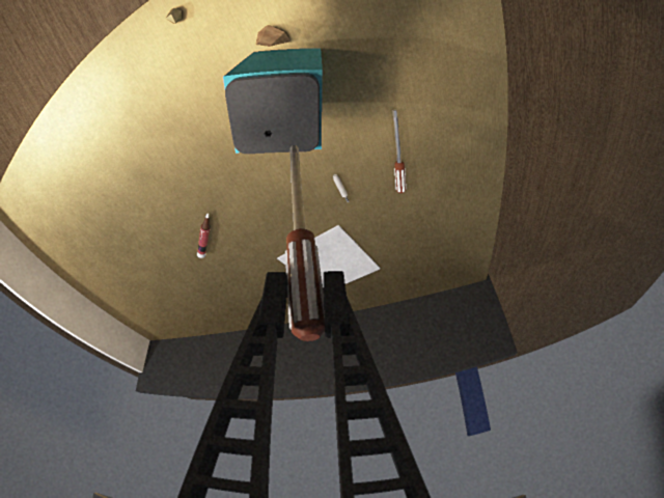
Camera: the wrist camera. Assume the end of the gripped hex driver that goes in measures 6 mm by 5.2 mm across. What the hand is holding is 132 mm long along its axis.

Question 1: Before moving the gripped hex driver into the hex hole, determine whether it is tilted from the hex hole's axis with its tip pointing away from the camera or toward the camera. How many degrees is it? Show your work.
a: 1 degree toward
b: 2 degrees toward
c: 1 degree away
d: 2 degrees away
Tip at (294, 148)
50 mm back along its center line: (297, 195)
If it were straight, that would be at (288, 191)
The difference has a component of 2.8 px away from the camera
At about 1.44 px/mm, that's 2.8 / 1.44 = 1.9 mm
Its rear end leans asin(1.9 / 50) = 2° that way, so its tip points toward the camera
So: b
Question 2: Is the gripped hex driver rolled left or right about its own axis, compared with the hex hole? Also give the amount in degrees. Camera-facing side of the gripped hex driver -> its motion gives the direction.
Unclear from this view: somewhere between 25 degrees left and 11 degrees right. I'd look again from closer, or from another side.
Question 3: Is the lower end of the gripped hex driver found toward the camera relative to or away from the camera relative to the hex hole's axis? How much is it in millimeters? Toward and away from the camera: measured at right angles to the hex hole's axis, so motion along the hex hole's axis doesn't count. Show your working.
Tip at (294, 148), hex hole at (268, 133)
Gap along the axis ≈ 32.0 mm
Pushed straight in, it lands at (296, 129)
Its miss has a component of 10.2 px toward the camera
Scale that way ≈ 1.12 px/mm
Offset = 10.2 / 1.12 = 9.1 mm
So: toward, 9.1 mm
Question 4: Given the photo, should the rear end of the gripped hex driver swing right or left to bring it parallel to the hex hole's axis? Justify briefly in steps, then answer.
Tip at (294, 148)
50 mm back along its center line: (297, 195)
If it were straight, that would be at (288, 191)
The difference has a component of 9.4 px right
At about 1.79 px/mm, that's 9.4 / 1.79 = 5.3 mm
Its rear end leans asin(5.3 / 50) = 6° that way, so its tip points left
So: left
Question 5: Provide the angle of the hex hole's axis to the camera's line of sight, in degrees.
27 degrees
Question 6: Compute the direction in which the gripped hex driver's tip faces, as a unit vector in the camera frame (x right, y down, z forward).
[-0.13, -0.80, 0.59]
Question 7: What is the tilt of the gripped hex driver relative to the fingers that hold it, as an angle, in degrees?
17 degrees
